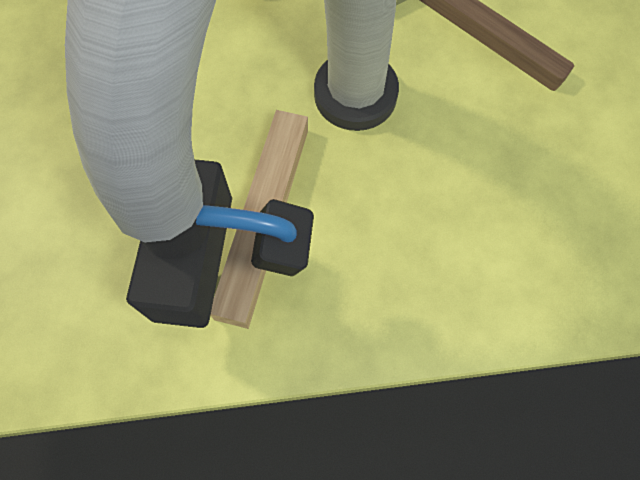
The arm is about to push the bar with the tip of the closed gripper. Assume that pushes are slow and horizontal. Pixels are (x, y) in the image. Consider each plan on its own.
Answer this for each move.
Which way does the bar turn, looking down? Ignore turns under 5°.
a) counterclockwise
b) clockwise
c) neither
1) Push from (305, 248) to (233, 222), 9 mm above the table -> b
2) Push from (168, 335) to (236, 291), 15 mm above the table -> a
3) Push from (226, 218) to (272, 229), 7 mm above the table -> a
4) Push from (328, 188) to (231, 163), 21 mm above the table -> a
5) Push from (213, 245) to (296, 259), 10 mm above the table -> a
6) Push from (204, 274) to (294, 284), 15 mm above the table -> a
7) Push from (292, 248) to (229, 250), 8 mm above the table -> b
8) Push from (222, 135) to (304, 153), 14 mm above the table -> b
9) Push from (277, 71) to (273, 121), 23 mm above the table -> c
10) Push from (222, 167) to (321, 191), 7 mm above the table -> b
